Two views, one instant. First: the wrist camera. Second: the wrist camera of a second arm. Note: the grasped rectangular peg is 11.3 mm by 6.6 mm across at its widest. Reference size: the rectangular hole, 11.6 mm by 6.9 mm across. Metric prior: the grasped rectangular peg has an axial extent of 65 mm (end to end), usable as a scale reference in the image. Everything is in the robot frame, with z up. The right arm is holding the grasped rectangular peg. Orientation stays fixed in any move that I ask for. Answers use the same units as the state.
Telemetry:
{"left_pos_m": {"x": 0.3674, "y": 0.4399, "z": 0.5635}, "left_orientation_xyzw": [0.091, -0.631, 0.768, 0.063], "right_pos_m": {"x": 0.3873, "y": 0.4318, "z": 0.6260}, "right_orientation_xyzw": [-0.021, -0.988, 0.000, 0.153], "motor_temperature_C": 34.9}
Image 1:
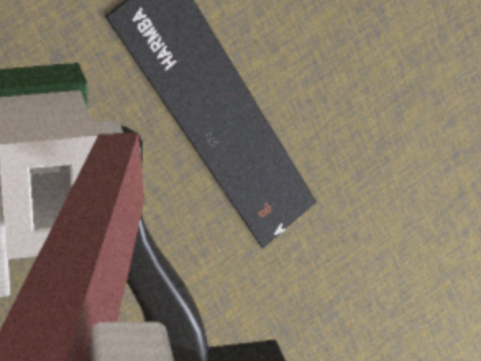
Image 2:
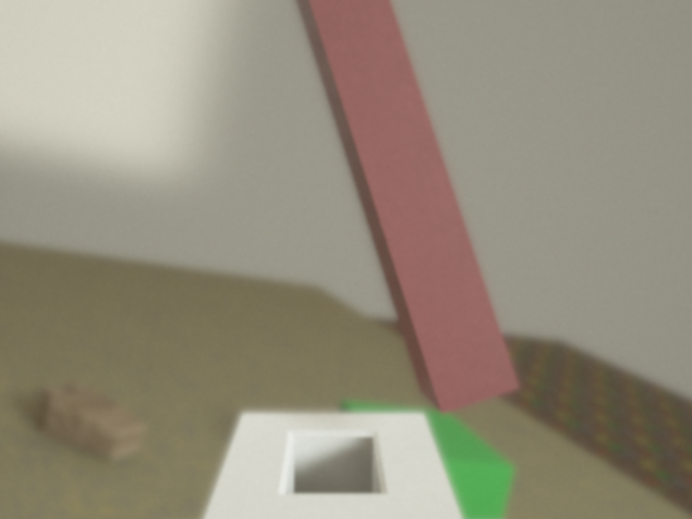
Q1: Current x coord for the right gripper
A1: 0.3873
